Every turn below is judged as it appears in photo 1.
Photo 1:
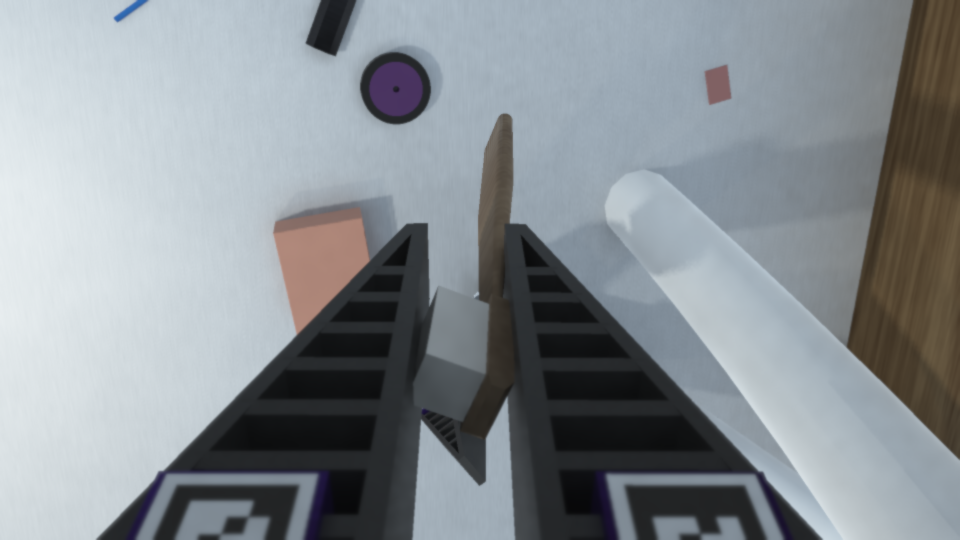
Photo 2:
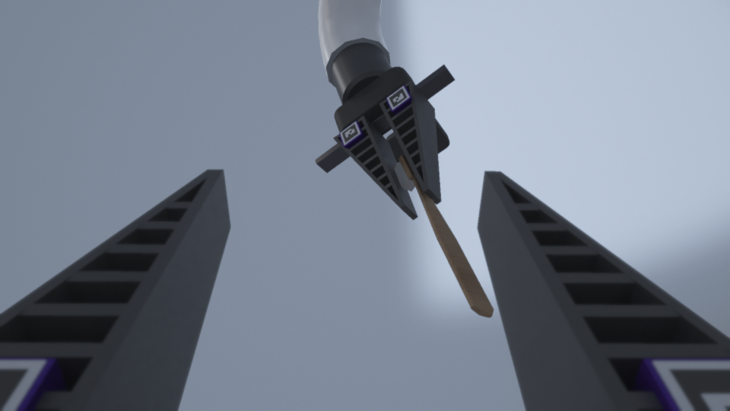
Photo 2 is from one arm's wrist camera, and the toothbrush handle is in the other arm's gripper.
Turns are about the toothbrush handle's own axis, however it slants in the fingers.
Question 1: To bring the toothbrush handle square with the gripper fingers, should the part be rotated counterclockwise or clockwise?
Counterclockwise
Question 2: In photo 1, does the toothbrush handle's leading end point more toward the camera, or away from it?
Away
